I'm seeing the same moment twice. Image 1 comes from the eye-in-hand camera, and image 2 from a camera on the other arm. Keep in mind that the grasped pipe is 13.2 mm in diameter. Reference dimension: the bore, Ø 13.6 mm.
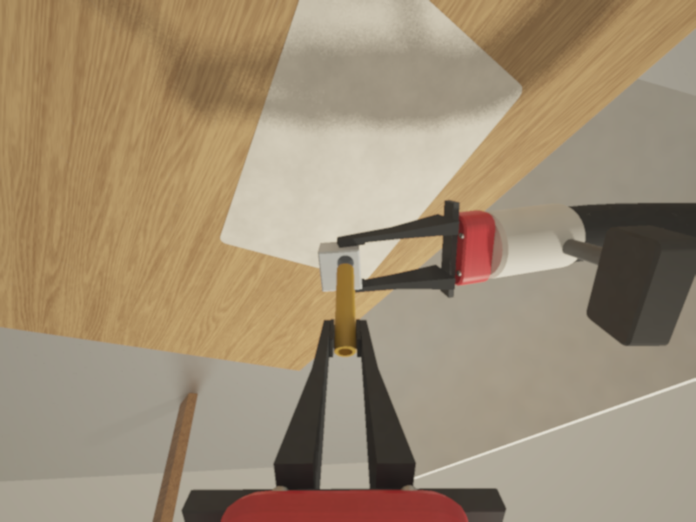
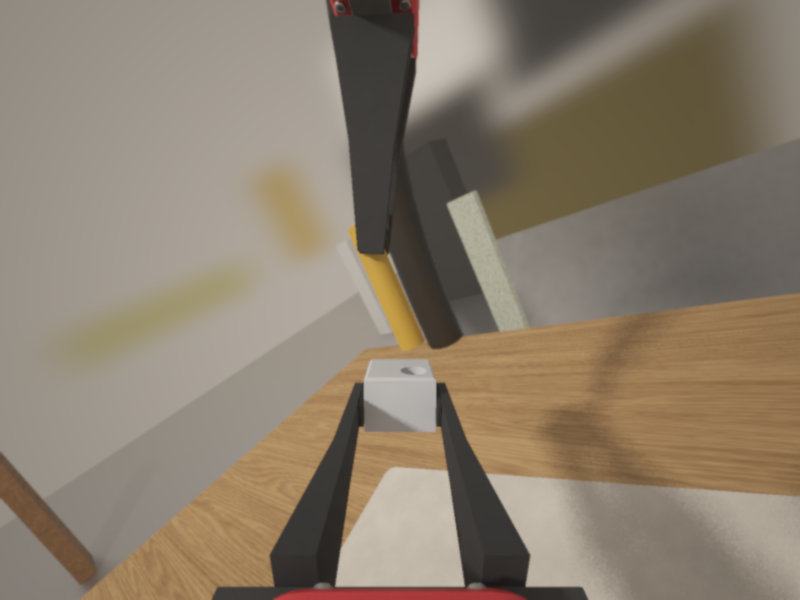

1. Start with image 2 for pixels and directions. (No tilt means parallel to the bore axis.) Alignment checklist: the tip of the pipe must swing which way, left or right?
left

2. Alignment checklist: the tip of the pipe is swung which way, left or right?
right

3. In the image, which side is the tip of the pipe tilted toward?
Right
